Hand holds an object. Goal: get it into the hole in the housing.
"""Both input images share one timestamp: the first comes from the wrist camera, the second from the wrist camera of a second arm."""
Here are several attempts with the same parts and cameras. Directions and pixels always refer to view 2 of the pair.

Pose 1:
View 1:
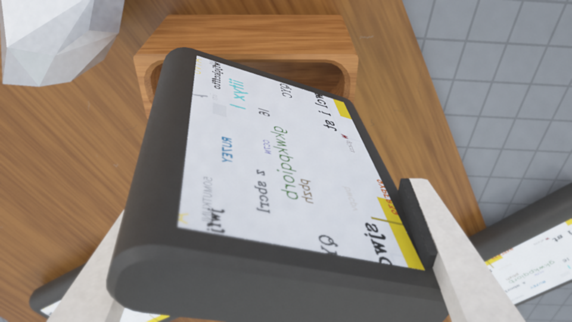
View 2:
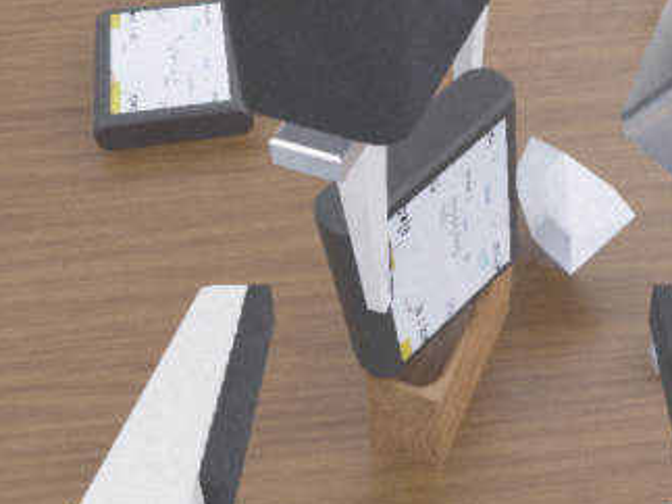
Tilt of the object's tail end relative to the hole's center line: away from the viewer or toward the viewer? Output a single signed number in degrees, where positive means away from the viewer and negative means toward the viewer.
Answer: -6
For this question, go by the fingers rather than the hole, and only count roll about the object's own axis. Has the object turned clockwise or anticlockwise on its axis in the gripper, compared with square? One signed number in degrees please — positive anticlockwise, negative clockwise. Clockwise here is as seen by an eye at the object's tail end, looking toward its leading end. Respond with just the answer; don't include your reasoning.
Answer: -22
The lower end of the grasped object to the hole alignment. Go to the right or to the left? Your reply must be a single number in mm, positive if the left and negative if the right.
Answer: -1.4
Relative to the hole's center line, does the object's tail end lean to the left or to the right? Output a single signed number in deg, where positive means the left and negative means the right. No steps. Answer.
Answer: +5
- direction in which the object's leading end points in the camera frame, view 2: [0.06, 0.57, 0.82]

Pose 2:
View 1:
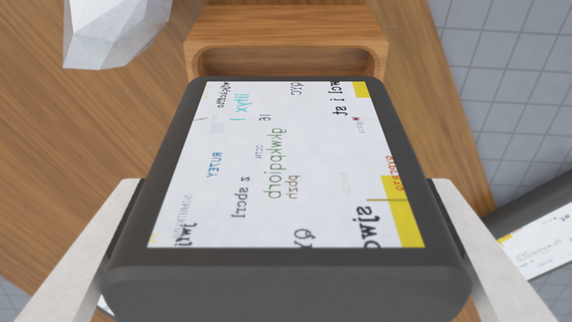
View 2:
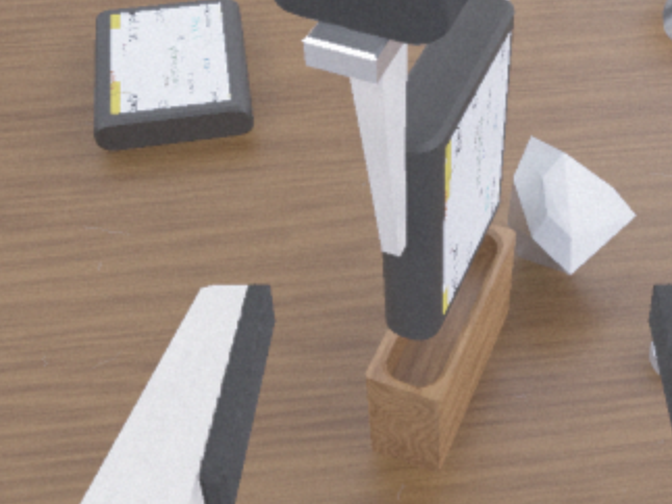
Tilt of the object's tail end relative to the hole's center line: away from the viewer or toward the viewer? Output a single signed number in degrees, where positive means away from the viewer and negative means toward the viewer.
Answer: 0
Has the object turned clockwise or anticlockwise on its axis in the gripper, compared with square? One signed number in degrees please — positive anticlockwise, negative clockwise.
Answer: 0
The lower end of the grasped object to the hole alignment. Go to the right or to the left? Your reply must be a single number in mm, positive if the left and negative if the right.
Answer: 0.0
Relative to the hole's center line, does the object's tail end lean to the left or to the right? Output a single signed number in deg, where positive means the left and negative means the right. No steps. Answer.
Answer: 0
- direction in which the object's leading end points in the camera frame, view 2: [-0.02, 0.65, 0.76]

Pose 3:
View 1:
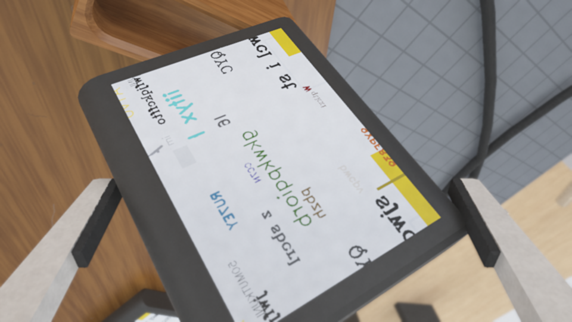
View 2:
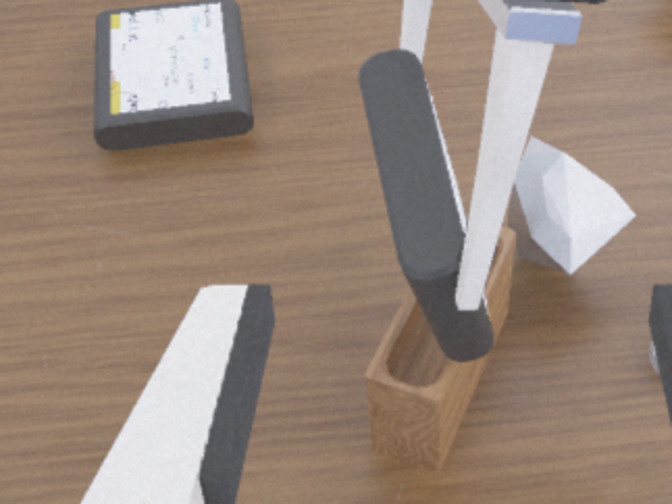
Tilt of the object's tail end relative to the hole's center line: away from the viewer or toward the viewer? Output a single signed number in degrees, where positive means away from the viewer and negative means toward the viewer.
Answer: -19
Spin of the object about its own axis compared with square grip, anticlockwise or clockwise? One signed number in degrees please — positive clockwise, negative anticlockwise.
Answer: +7
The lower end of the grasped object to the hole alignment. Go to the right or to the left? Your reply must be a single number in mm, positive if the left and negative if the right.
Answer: +1.2
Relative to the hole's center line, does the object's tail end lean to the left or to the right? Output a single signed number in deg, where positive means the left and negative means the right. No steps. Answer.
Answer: +8
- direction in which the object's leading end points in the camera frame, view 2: [0.12, 0.37, 0.92]

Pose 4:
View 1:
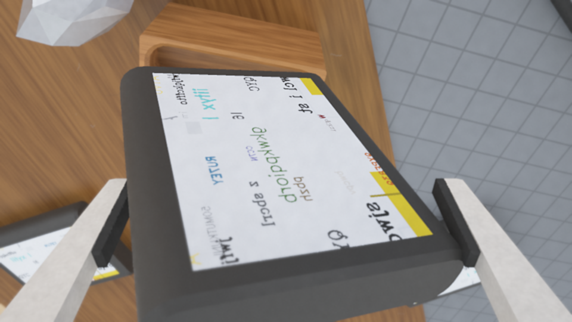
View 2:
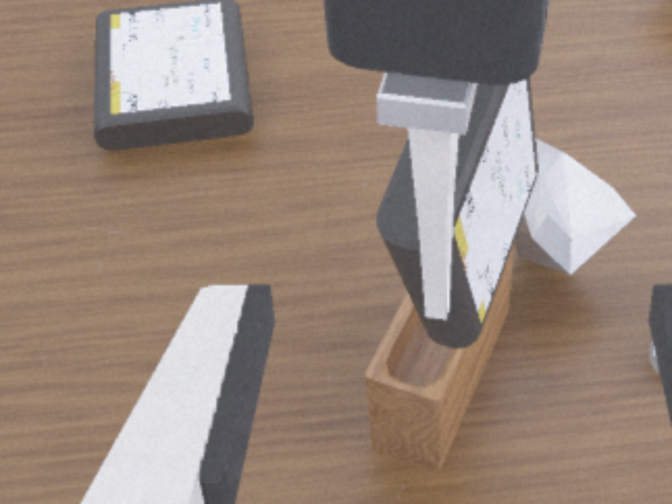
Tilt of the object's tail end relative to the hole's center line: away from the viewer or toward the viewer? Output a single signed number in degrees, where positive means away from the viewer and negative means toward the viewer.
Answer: -19
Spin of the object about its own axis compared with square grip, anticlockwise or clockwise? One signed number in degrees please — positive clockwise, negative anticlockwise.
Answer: +12
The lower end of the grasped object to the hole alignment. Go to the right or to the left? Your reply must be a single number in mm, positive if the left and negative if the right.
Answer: +9.9
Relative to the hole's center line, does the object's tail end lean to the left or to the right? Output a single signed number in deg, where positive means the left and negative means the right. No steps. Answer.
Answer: +7
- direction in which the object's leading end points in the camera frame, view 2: [0.11, 0.38, 0.92]
